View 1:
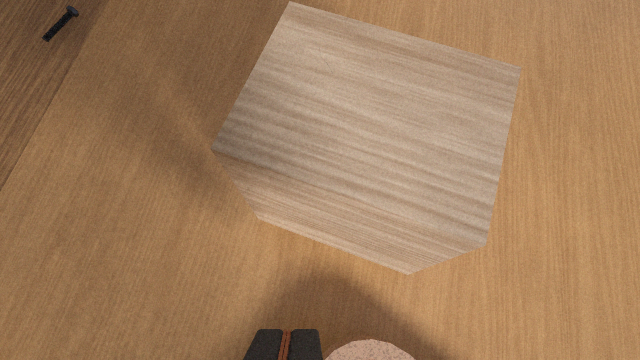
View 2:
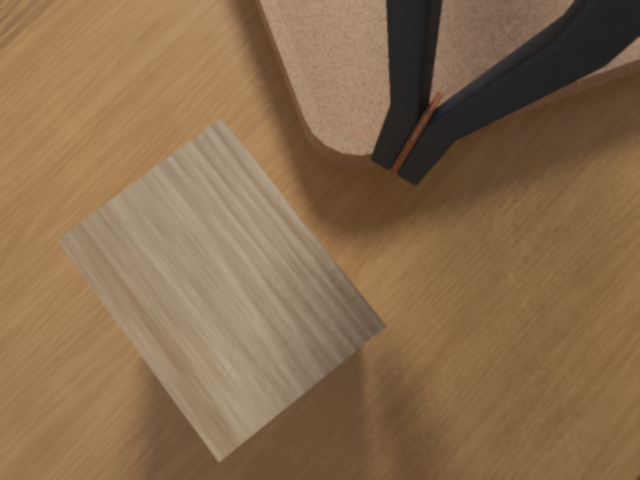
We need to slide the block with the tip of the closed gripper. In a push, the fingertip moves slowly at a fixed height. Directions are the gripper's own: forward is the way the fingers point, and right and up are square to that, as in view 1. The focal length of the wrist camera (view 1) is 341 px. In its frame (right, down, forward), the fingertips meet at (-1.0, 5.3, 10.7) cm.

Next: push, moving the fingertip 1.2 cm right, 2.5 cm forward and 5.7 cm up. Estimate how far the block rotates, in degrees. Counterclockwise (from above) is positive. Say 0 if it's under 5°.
-11
